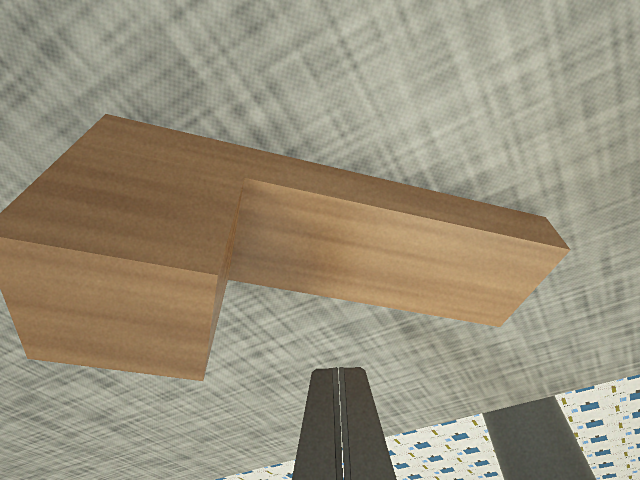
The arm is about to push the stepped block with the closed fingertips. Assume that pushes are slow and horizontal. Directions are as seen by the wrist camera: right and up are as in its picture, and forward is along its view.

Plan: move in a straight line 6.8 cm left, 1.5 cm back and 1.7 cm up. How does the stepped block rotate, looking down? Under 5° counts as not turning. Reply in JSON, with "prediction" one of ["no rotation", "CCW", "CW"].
{"prediction": "no rotation"}
